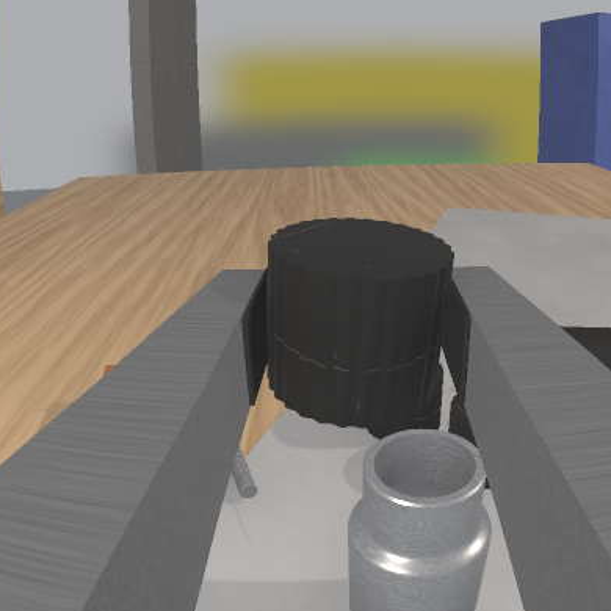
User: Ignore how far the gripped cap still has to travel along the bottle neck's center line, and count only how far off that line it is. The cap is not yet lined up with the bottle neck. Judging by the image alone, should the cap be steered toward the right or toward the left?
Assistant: Toward the right

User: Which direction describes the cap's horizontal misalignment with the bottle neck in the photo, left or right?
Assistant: Left

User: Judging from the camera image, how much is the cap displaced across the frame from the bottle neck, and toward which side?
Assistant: 13.9 mm toward the left

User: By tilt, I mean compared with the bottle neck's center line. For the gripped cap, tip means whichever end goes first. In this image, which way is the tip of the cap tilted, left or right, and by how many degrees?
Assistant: Left, 4.6 degrees

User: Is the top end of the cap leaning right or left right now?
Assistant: Right

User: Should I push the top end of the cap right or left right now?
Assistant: Left

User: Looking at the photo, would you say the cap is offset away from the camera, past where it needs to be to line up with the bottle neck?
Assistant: No
